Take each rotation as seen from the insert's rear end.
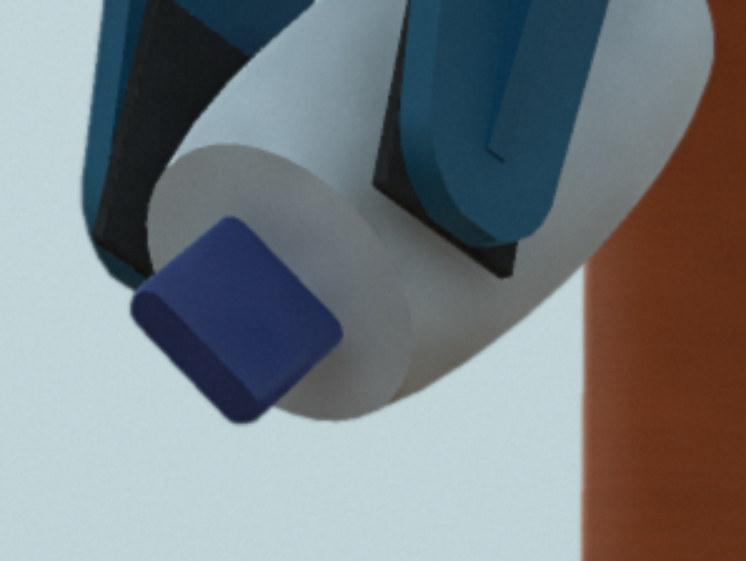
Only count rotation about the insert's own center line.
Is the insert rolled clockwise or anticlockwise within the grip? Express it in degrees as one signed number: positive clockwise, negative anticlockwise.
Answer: +28
